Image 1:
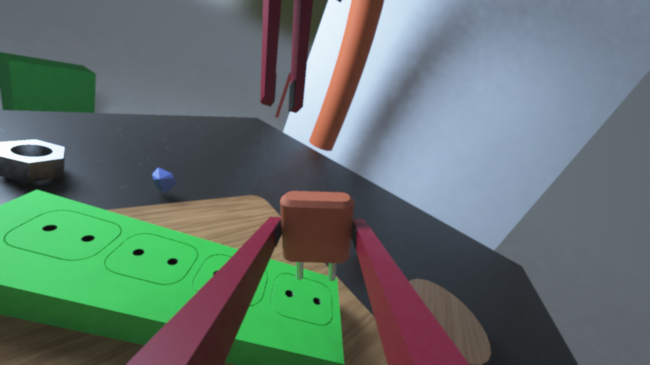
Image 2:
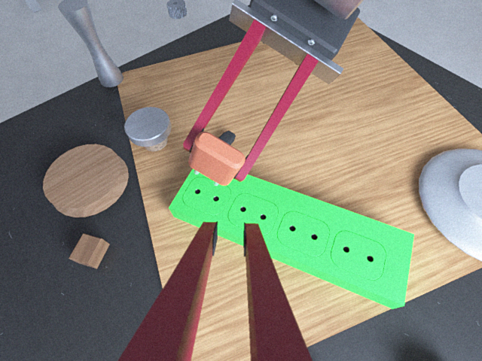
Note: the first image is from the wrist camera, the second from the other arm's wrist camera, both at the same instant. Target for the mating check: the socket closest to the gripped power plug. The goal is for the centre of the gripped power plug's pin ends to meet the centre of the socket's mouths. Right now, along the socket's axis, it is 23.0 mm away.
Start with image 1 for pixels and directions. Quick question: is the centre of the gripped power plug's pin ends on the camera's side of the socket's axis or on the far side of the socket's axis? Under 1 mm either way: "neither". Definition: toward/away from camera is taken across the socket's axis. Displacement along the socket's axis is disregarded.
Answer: Camera's side

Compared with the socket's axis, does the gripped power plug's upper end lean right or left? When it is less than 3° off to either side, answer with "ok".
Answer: Left

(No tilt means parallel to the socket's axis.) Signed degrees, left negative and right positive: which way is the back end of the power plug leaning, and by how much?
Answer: -19.3°

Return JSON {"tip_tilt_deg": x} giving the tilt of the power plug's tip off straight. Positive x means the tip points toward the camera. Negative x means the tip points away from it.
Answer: {"tip_tilt_deg": -7.2}

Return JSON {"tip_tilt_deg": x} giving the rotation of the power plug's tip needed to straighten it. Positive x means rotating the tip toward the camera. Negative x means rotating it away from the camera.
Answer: {"tip_tilt_deg": 7.2}

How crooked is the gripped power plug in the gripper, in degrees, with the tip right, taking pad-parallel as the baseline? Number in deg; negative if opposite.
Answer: 0.0
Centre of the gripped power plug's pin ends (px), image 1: [315, 278]
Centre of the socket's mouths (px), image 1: [303, 297]
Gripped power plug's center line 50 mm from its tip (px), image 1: [317, 205]
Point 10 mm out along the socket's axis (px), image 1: [308, 286]
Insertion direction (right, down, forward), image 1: [-0.38, 0.84, 0.37]
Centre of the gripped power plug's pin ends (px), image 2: [206, 178]
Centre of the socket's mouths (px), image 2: [206, 195]
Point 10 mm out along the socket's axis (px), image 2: [205, 189]
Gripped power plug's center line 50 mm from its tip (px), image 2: [219, 151]
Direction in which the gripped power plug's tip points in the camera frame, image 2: [-0.29, 0.36, 0.89]
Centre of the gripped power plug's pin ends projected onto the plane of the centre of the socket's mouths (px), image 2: [209, 190]
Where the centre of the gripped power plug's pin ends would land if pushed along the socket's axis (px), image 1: [302, 303]

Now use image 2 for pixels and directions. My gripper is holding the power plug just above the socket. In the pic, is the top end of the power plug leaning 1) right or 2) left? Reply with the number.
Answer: 1
